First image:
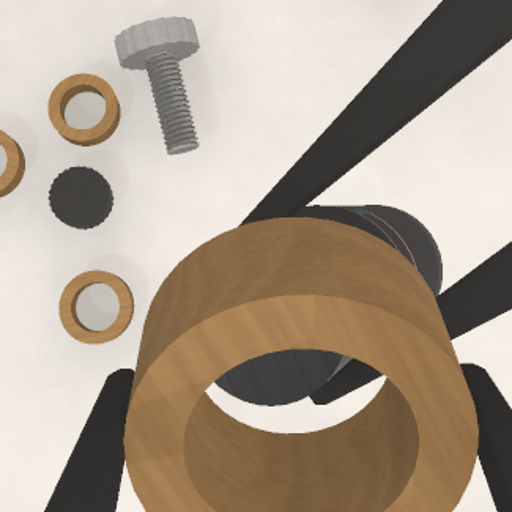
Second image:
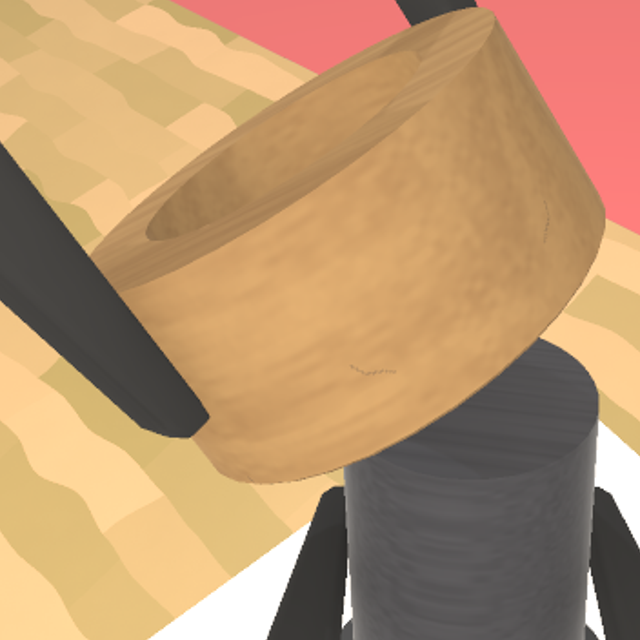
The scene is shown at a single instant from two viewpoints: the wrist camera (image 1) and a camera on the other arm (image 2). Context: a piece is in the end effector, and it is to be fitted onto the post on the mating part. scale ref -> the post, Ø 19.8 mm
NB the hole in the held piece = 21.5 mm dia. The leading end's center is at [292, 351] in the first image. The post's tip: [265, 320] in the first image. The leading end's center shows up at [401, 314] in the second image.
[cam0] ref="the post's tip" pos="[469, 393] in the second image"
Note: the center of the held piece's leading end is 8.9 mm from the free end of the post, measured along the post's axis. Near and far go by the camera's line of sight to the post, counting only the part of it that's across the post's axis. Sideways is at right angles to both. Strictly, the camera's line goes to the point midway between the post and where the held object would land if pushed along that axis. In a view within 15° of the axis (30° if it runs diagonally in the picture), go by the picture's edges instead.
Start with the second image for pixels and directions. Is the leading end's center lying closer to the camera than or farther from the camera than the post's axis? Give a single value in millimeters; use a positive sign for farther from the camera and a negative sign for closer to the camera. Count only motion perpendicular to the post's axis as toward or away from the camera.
-3
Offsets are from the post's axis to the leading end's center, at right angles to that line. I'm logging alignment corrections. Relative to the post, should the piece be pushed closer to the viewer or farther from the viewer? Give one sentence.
It should be pushed farther from the viewer.
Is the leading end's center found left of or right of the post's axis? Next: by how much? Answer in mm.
5 mm left
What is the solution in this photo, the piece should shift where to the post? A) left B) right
B
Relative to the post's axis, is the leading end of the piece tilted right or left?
right
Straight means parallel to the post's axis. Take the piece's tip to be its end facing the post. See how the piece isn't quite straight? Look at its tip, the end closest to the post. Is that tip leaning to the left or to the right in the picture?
Right
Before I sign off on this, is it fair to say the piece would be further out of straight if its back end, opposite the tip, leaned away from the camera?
Yes
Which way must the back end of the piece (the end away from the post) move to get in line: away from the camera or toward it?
Toward it
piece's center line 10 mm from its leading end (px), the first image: [298, 413]
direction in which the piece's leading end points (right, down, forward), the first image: [0.00, -0.34, 0.94]
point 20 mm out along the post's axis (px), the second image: [470, 150]
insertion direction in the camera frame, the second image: [0.01, 0.91, 0.41]
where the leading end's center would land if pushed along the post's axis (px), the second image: [404, 418]
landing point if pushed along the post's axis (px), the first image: [310, 339]
